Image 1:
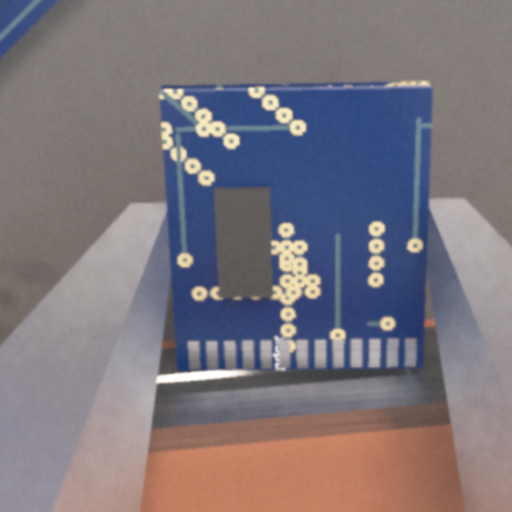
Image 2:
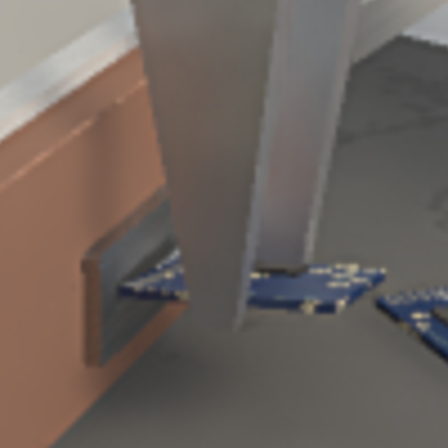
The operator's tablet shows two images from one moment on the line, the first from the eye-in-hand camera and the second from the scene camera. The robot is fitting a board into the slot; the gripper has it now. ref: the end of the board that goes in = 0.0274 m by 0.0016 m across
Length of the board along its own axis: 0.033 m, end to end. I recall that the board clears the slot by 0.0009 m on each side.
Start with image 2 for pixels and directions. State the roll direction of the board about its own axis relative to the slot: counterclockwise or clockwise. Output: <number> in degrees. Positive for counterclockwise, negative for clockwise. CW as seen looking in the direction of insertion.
-9

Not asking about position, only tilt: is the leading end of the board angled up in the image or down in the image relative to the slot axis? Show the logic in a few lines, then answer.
Leading end at (149, 275)
30 mm back along its center line: (340, 289)
If it were straight, that would be at (339, 300)
The difference has a component of 11.2 px up in the image
At about 6.84 px/mm, that's 11.2 / 6.84 = 1.6 mm
Its rear end leans asin(1.6 / 30) = 3° that way, so its leading end points down in the image
Final answer: down

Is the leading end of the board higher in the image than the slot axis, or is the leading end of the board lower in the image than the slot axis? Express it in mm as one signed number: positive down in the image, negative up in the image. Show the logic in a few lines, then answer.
Leading end at (149, 275), slot at (153, 264)
Gap along the axis ≈ 0.3 mm
Pushed straight in, it lands at (147, 275)
Its miss has a component of 11.8 px down in the image
Scale that way ≈ 6.63 px/mm
Offset = 11.8 / 6.63 = 1.8 mm
Final answer: 1.8

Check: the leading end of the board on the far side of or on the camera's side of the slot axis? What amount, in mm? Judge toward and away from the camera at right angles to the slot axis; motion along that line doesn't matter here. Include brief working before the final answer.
Image 2: leading end at (149, 275), slot at (153, 264)
Image 1: leading end at (300, 367), slot at (281, 375)
Let g be the gap along the axis, d the offset away from image 2's camera, and s the offset downward in image 2
s ≈ 1.8 mm
In image 2 it looks -0.3 mm out along the axis: 0.94 g + 0.33 d = -0.3
In image 1 it looks 2.1 mm across the axis (right is positive): -0.97 d + 0.23 s = 2.1
Solving: g = 0.3 mm, d = -1.7 mm
Final answer: camera's side, 1.7 mm
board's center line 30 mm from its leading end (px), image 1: (296, 116)
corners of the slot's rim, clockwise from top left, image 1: (148, 379), (405, 357), (413, 371), (150, 395)
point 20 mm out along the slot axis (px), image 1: (280, 209)
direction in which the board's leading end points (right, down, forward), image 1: [0.02, 0.91, 0.41]
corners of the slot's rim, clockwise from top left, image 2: (117, 285), (186, 223), (186, 244), (117, 308)
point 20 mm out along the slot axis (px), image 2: (277, 280)
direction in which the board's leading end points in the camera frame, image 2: [-0.94, -0.02, 0.35]
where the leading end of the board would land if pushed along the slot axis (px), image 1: (300, 369)

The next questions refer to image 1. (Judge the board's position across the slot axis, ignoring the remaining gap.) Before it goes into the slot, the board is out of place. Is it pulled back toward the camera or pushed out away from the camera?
Pushed out

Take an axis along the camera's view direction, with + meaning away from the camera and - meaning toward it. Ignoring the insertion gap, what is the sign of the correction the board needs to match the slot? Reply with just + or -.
-

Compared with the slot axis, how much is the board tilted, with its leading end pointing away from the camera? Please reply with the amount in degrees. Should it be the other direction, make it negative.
3
